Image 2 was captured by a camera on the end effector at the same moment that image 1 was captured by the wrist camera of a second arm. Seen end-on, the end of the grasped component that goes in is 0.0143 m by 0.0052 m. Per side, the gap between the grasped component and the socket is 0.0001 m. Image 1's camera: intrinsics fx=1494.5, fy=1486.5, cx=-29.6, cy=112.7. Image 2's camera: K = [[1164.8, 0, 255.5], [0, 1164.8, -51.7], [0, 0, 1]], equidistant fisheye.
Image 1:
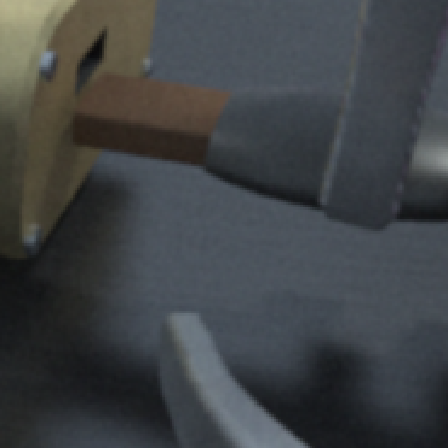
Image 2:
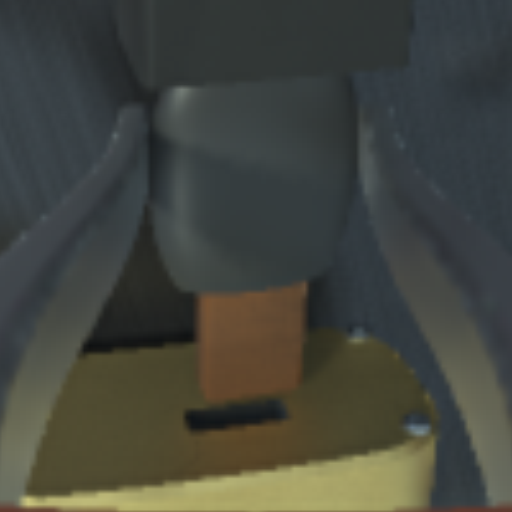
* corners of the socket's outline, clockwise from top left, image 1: (107, 24), (103, 59), (73, 99), (77, 63)
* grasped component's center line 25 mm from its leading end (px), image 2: (253, 239)
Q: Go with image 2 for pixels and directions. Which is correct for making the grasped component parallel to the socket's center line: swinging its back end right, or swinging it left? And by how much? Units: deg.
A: 1 degree left
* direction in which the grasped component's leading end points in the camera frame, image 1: [-0.94, -0.16, 0.31]
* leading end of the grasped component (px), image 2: (249, 386)
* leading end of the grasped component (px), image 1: (87, 107)
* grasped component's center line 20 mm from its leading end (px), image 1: (230, 131)
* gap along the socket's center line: 1.0 mm
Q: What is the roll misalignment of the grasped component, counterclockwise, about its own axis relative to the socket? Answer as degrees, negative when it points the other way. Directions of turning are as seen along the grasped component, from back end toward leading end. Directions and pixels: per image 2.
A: 2
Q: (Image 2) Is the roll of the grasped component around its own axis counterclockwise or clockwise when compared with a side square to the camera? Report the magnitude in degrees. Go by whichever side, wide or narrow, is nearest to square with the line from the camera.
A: 17 degrees counterclockwise
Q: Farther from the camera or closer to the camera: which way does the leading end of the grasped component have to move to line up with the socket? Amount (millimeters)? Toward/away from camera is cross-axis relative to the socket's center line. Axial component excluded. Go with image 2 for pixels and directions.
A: 6.2 mm closer
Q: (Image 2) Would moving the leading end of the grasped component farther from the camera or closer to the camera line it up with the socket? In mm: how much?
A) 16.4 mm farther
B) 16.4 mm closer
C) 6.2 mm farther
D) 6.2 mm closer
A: D
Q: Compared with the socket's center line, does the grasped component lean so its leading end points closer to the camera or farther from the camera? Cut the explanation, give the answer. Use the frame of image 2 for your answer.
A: farther
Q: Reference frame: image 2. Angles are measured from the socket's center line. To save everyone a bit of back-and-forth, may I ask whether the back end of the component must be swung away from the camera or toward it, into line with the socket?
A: Away
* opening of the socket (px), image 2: (236, 415)
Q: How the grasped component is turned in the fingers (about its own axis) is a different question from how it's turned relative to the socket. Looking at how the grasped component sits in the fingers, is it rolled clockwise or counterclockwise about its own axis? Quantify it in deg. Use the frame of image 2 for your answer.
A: 16 degrees counterclockwise
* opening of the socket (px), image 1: (91, 61)
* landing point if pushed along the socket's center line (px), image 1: (80, 105)
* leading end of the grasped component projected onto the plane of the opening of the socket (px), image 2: (249, 391)
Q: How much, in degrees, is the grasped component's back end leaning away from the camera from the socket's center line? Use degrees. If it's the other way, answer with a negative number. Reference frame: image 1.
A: -1
